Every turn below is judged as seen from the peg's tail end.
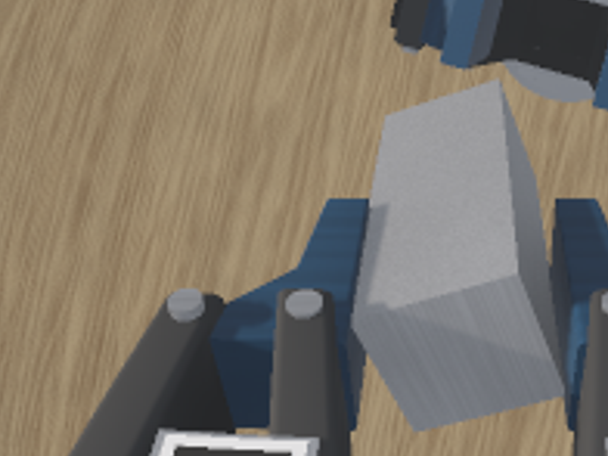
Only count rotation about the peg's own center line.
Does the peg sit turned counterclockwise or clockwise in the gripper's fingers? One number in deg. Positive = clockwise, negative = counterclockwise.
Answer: -20
